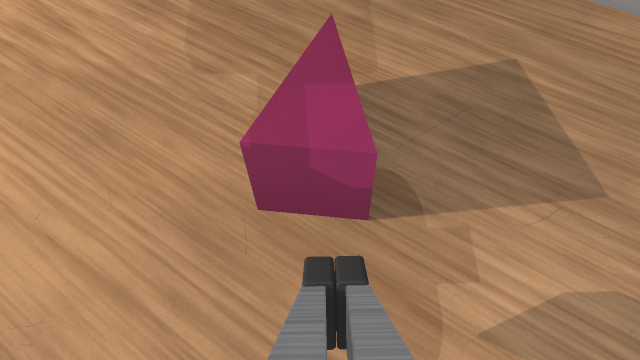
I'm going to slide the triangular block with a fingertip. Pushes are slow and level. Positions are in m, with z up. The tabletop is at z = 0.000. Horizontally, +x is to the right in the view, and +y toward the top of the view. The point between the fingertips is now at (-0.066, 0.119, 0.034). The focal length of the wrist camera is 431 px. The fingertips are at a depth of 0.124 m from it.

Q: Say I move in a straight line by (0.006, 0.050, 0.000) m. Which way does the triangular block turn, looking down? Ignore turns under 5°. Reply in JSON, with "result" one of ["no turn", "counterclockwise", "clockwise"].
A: {"result": "counterclockwise"}

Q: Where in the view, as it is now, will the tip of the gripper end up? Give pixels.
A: (349, 151)

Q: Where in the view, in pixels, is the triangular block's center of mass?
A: (318, 134)

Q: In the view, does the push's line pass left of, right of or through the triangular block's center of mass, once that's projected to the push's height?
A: Right of it

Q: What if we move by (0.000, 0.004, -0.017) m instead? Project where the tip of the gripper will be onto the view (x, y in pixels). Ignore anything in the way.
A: (334, 295)
